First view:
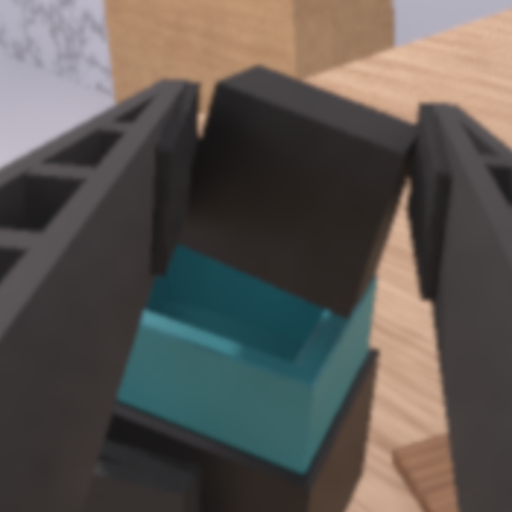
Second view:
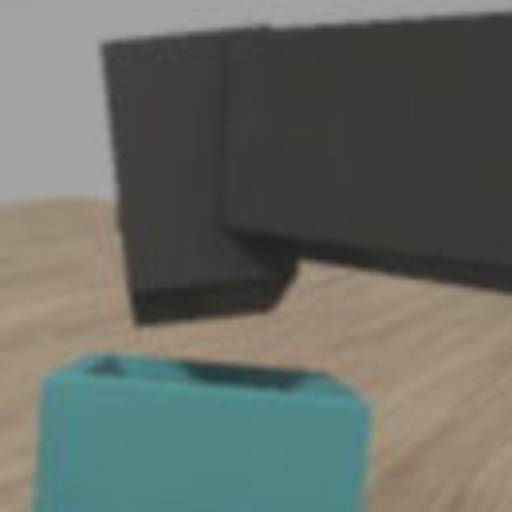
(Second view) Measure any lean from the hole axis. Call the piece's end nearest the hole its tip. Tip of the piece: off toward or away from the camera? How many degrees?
Toward, 8°
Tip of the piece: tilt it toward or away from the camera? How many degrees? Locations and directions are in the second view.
Away, 8°
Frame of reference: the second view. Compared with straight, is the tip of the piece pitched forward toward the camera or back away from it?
The tip is pitched forward toward the camera.
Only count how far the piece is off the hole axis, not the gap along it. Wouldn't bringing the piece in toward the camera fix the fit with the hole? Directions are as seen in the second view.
Yes
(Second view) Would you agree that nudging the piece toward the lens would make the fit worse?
No
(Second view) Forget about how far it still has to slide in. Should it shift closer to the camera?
Yes
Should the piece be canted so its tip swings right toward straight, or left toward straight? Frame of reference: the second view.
Left
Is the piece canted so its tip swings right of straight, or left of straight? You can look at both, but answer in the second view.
Right
